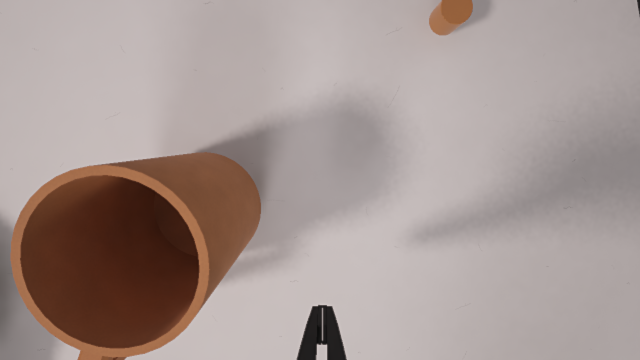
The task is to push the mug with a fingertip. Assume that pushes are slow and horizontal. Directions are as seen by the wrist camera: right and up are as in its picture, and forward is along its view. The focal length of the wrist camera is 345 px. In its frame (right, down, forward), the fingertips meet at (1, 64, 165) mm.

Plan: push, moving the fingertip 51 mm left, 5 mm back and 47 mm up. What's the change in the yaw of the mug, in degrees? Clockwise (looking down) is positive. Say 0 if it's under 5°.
-24
